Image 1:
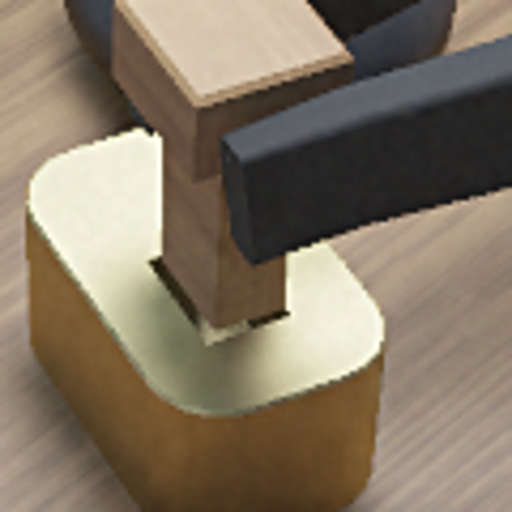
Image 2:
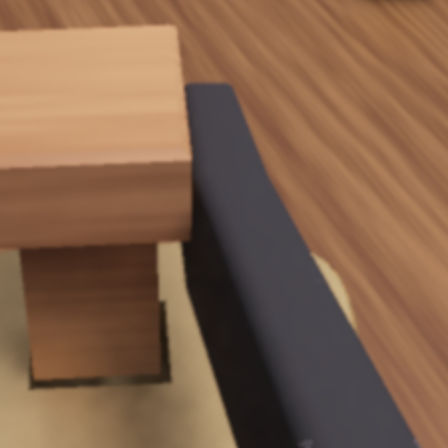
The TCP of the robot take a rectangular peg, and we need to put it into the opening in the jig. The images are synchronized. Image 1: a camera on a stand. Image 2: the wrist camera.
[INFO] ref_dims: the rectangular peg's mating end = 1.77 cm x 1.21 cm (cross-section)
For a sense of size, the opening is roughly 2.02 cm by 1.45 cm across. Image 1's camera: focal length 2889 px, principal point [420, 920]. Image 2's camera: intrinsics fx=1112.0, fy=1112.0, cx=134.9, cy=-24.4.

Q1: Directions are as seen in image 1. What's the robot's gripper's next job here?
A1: It's lined up and straight, so push it straight in.
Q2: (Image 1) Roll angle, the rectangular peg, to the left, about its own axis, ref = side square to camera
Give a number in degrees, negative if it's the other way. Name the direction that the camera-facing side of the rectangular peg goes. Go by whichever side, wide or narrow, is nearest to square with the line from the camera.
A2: -29.8
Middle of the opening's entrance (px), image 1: [218, 288]
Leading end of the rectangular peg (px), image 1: [222, 283]
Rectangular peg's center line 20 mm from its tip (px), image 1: [226, 181]
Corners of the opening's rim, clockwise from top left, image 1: [145, 260], [229, 233], [291, 315], [207, 344]
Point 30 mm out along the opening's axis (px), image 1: [224, 132]
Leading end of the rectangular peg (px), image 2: [96, 340]
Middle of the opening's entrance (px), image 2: [99, 343]
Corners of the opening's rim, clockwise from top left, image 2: [32, 306], [165, 300], [172, 383], [28, 390]
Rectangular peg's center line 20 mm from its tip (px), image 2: [90, 245]
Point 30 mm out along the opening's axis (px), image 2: [90, 196]
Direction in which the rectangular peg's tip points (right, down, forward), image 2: [0.02, 0.82, 0.57]
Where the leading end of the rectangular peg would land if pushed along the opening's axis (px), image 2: [97, 345]
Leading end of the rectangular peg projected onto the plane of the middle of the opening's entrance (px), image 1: [222, 288]
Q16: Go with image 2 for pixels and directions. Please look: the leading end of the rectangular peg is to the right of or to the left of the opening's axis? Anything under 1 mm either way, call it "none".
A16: none
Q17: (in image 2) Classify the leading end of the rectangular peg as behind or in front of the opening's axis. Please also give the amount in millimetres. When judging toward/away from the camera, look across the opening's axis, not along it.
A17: 0 mm
